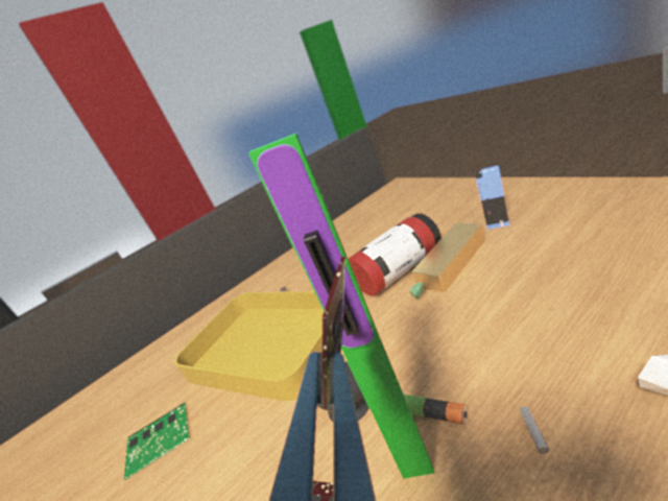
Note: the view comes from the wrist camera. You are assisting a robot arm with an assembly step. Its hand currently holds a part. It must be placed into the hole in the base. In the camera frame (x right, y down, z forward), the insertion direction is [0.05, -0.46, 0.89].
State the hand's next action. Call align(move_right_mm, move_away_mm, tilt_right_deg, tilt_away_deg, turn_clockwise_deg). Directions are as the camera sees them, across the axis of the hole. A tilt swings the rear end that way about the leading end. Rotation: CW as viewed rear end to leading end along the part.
align(-5.0, 3.2, 9, -9, -22)
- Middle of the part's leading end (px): [342, 304]
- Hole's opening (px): [332, 289]
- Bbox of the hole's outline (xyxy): [308, 241, 354, 332]
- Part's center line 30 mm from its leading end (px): [327, 356]
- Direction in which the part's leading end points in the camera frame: [0.21, -0.58, 0.79]
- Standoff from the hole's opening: 15.8 mm
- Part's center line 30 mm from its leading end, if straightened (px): [339, 349]
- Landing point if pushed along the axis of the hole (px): [343, 285]
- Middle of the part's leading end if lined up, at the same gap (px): [330, 309]
